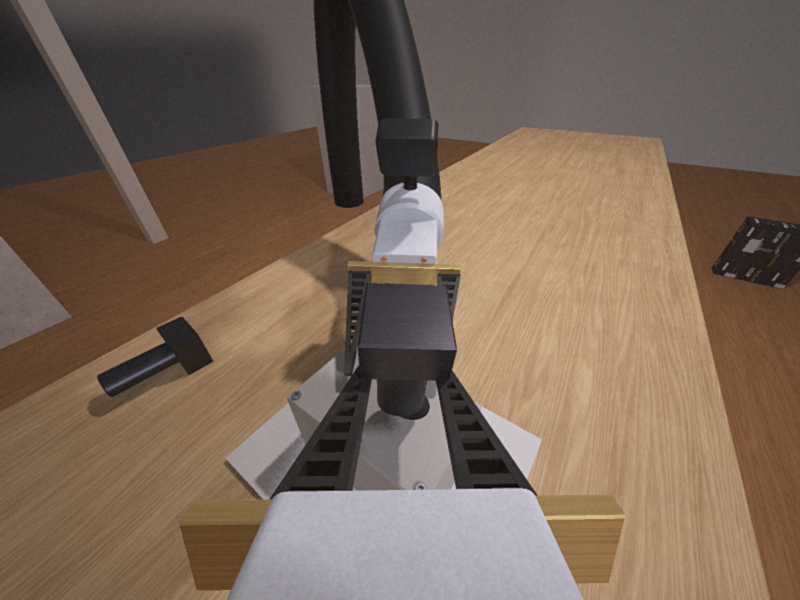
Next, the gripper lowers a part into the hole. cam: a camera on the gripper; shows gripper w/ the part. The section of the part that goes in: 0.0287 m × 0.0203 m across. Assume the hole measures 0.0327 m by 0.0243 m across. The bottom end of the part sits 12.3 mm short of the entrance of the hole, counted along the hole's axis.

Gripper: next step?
Tilt the part's rear end 3 degrees left and 5 degrees to the far side, pivoting on its leading end. Roll it 36 degrees clockwise, as seen from its rear end. Move the part 4.2 mm right and 8.6 mm to the far side. Then push it straight in.

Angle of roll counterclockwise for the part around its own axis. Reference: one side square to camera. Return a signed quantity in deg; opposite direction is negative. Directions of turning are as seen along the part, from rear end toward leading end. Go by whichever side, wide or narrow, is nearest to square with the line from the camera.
4
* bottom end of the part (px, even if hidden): [400, 401]
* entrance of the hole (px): [406, 401]
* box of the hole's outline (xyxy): [384, 384, 429, 420]
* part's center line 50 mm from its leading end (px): [404, 351]
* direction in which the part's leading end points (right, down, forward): [-0.06, 0.74, 0.68]
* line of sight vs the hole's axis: 34 degrees
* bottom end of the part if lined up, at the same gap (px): [406, 389]
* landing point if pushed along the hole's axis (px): [400, 412]
